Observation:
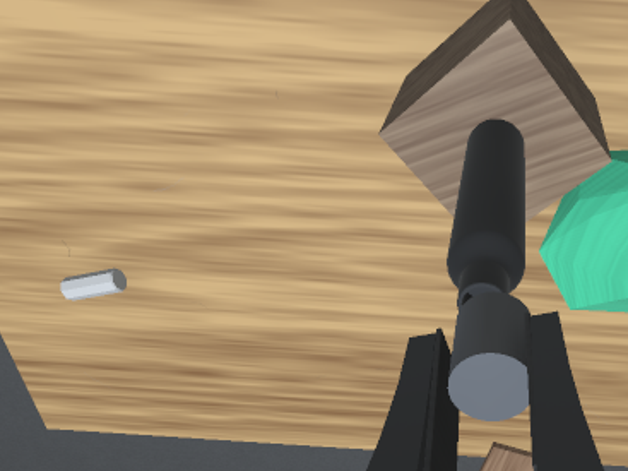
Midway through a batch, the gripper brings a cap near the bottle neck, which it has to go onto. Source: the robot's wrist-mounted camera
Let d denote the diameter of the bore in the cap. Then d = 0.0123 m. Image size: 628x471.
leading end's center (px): [494, 324]

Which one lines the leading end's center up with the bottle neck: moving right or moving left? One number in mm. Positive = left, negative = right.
2.8
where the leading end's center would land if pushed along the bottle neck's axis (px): [496, 294]
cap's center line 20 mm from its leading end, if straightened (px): [490, 387]
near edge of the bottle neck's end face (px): [484, 282]
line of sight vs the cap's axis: 33°
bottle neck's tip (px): [482, 304]
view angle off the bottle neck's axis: 33°

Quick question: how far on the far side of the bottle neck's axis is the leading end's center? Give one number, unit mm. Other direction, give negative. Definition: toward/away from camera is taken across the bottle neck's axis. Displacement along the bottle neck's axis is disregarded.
-3.0

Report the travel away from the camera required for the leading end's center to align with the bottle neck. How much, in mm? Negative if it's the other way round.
3.0
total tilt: 2°
